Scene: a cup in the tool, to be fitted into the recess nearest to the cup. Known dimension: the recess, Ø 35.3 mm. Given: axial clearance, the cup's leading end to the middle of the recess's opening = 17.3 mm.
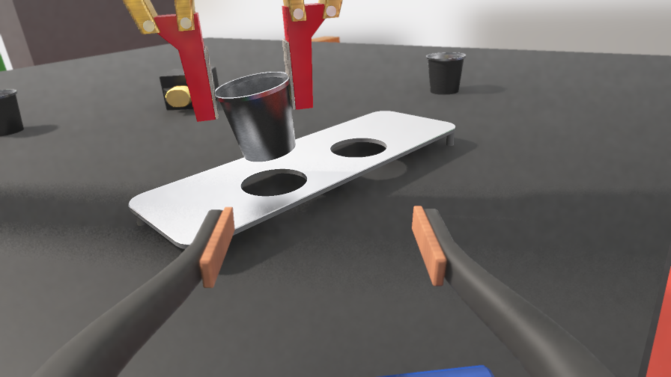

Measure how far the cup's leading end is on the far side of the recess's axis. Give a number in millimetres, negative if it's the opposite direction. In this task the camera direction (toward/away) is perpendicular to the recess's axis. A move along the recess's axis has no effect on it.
2
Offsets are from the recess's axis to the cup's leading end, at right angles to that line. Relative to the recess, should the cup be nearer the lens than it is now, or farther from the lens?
Nearer
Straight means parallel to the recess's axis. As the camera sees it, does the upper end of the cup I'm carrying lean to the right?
No
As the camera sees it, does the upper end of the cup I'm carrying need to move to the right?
Yes
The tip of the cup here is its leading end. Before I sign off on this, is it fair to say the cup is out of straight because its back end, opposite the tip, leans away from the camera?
No
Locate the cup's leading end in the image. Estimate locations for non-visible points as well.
(269, 149)
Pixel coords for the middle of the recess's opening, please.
(274, 181)
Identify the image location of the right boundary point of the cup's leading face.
(295, 143)
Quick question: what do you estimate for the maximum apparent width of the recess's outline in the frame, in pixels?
67
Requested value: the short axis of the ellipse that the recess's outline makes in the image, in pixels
26
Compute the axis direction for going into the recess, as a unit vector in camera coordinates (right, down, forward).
[0.06, 0.90, 0.42]
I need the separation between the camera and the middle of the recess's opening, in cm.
24.2 cm
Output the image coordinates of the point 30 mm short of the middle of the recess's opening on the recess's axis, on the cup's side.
(267, 127)
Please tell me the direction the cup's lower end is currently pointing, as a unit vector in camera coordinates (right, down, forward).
[0.18, 0.85, 0.49]
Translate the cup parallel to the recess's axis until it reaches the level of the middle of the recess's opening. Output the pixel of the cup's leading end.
(273, 179)
